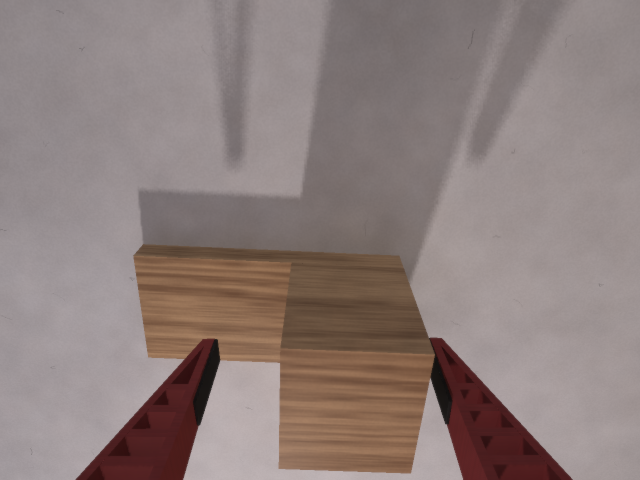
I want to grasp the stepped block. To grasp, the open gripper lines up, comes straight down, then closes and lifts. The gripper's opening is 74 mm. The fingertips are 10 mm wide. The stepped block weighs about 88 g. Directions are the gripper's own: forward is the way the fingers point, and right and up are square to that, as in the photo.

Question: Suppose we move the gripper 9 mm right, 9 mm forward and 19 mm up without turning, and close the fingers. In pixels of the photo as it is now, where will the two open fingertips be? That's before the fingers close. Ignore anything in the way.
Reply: [243, 289] and [449, 288]

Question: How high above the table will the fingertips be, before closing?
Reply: 19 mm

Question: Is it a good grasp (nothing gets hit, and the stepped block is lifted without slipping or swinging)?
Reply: Yes.

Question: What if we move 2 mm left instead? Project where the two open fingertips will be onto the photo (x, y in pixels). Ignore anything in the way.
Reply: [214, 349] and [421, 348]
